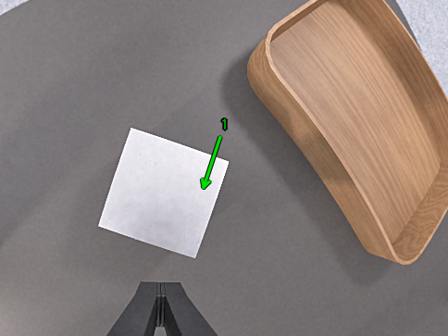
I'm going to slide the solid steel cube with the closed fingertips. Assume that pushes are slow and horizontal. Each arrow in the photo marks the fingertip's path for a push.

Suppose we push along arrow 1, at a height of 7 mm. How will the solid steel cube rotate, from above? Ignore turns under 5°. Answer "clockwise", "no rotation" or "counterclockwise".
clockwise
